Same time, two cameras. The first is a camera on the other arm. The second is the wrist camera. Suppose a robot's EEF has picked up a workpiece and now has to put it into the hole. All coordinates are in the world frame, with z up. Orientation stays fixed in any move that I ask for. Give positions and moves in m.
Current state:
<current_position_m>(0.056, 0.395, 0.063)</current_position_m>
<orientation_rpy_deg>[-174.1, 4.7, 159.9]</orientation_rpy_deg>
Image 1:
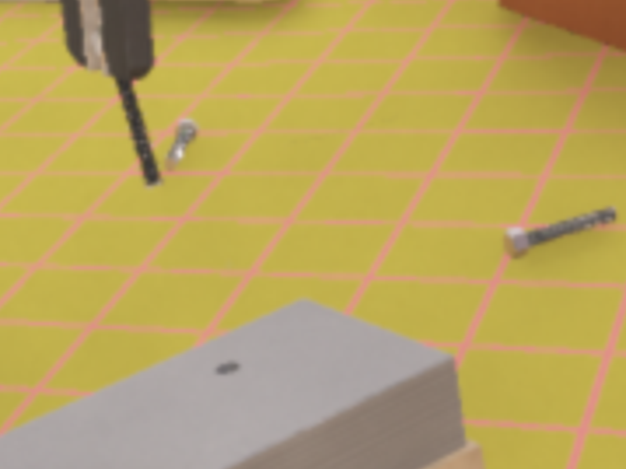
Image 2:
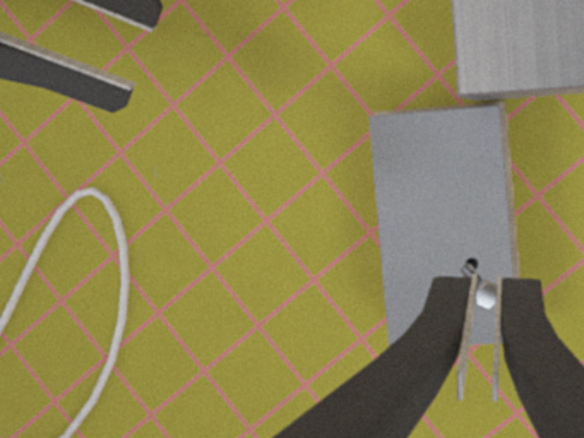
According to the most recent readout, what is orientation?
[-174.1, 4.7, 159.9]
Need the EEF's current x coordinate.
0.056 m
